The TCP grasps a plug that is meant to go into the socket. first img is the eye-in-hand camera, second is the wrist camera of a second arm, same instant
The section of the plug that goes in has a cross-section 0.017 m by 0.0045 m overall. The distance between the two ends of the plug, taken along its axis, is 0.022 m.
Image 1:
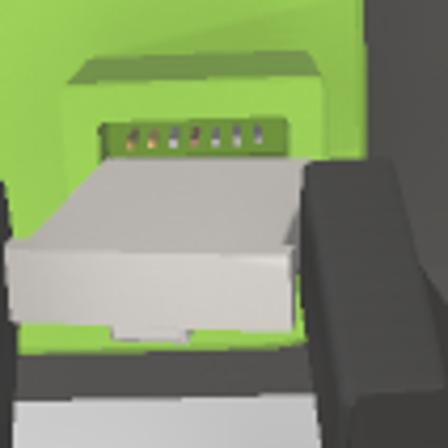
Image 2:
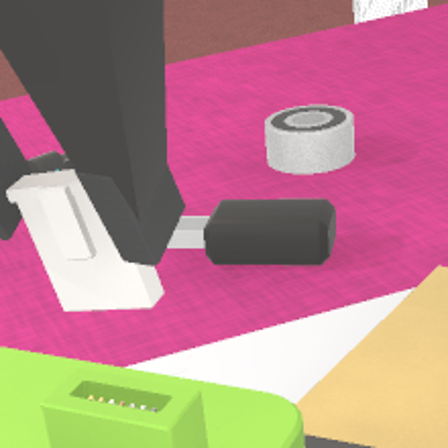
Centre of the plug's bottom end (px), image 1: [210, 185]
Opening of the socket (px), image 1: [193, 145]
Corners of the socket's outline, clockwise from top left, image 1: [97, 122], [288, 115], [289, 169], [100, 175]
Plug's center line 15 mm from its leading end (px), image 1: [168, 251]
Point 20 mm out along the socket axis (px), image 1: [186, 192]
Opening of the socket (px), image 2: [120, 395]
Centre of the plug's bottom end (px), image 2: [113, 303]
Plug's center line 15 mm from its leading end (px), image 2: [79, 219]
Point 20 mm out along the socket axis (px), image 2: [101, 288]
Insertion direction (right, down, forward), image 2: [0.10, 0.87, 0.48]
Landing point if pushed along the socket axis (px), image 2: [129, 397]
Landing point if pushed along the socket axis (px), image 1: [213, 145]
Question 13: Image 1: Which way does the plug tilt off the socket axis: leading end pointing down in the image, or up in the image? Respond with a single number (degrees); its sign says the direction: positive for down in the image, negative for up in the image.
-6
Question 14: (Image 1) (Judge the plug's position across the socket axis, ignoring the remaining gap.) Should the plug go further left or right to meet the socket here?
left
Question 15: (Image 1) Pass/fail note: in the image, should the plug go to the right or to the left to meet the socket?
To the left
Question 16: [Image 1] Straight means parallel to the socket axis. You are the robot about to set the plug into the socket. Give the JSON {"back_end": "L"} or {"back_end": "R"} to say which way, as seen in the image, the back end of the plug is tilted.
{"back_end": "L"}
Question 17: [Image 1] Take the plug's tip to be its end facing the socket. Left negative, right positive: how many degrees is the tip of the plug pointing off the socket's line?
10°
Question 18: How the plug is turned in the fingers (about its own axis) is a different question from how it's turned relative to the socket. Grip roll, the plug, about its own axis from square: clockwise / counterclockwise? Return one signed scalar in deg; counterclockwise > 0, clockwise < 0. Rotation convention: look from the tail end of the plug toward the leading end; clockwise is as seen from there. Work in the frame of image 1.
1
